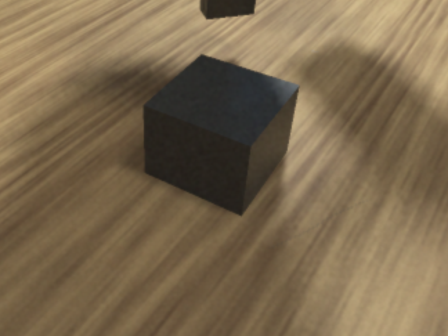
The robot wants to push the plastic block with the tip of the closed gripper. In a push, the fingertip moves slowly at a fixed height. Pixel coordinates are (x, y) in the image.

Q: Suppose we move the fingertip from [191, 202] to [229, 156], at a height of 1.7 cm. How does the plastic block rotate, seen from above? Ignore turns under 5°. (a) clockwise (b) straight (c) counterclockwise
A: c
